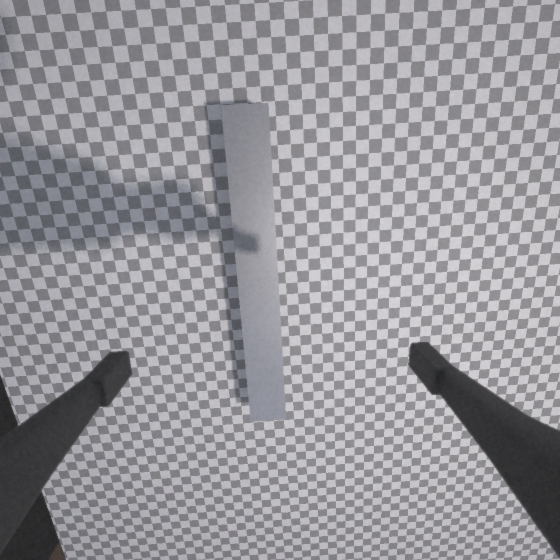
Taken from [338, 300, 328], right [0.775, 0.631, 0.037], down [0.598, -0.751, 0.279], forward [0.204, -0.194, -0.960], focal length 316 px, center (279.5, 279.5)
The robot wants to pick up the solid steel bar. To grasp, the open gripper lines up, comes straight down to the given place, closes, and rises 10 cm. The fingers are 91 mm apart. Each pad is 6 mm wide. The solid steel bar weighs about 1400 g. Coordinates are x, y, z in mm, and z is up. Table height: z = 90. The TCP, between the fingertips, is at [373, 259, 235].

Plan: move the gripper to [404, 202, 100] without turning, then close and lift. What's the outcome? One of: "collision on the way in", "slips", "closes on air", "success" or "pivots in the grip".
pivots in the grip
